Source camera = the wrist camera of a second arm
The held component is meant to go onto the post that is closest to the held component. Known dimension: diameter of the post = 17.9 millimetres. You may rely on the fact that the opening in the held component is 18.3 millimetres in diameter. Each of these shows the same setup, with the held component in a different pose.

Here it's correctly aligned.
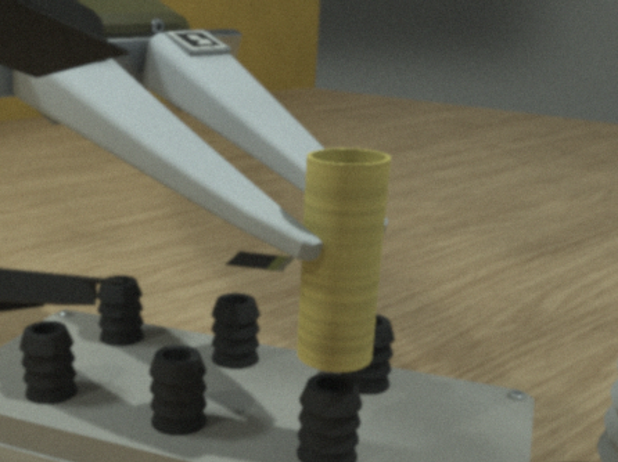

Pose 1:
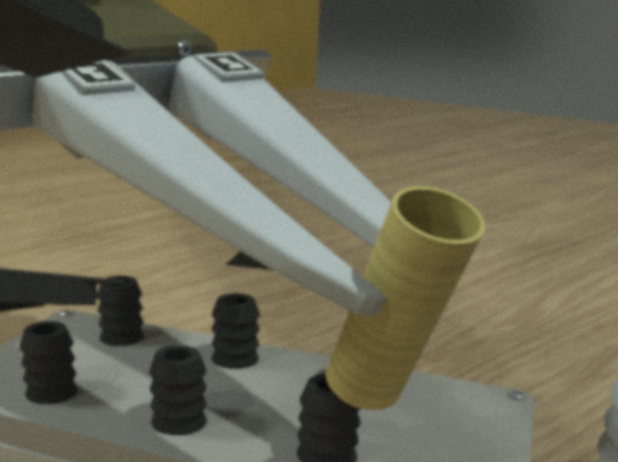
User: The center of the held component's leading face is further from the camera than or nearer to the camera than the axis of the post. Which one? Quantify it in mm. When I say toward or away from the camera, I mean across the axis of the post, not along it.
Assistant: nearer, 8.2 mm
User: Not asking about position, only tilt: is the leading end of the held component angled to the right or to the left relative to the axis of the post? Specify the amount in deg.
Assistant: left, 13 deg

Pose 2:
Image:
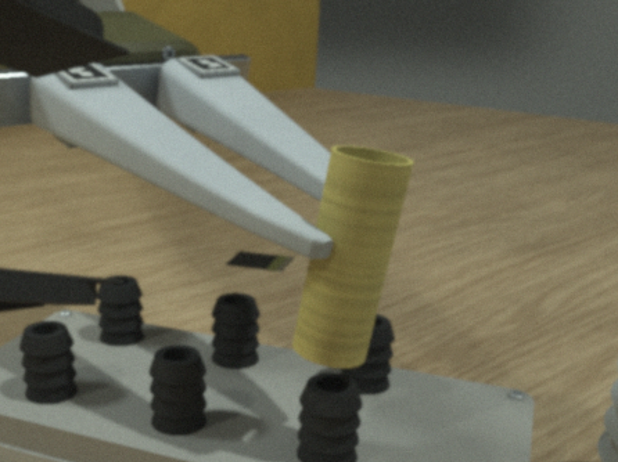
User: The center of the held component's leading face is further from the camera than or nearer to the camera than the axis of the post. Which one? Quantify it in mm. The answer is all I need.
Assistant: further, 1.5 mm
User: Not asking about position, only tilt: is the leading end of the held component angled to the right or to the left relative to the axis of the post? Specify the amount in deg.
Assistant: left, 8 deg

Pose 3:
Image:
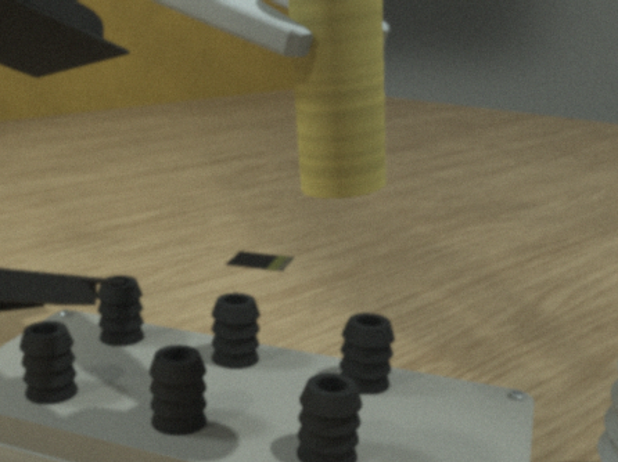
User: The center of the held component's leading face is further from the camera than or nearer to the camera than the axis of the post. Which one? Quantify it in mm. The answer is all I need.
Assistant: nearer, 3.8 mm
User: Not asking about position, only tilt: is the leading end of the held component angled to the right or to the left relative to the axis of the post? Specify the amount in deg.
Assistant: right, 7 deg

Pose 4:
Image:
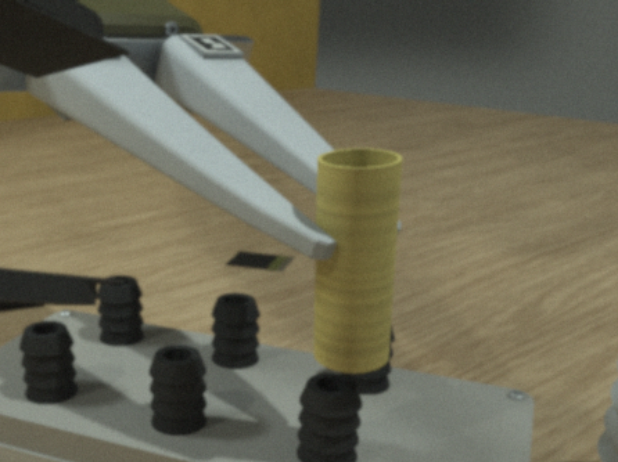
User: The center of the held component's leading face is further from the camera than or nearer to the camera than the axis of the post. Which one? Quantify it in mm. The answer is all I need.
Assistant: further, 1.1 mm
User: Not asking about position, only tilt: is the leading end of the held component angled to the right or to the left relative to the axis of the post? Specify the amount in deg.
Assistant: right, 2 deg

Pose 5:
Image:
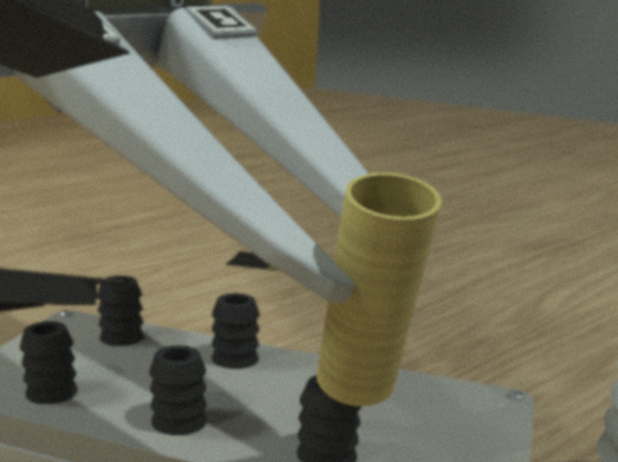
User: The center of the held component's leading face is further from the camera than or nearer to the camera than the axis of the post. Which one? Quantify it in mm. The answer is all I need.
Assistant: nearer, 10.3 mm
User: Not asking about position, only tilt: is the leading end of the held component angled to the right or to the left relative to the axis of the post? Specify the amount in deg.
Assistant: left, 5 deg

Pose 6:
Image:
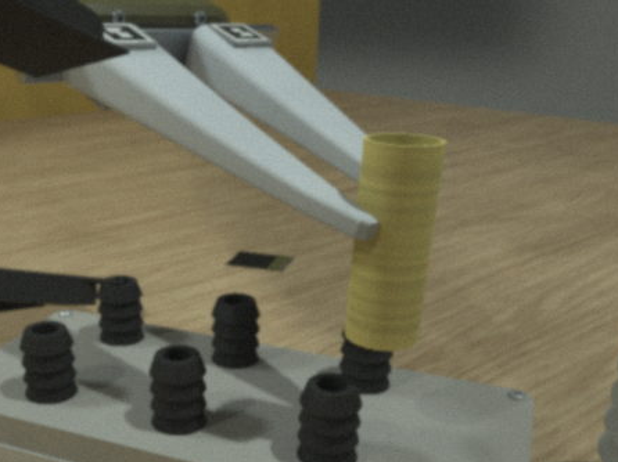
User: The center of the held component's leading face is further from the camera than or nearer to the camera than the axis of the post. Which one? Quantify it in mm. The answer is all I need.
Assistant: further, 9.9 mm
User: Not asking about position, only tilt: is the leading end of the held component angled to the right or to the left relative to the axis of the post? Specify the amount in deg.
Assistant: left, 1 deg

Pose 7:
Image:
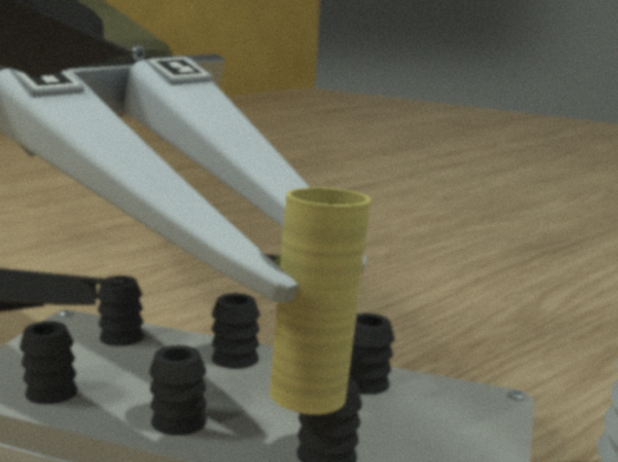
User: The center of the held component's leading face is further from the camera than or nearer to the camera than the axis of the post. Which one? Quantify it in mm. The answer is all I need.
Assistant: nearer, 9.2 mm
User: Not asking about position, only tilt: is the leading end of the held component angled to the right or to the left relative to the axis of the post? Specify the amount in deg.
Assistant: left, 2 deg
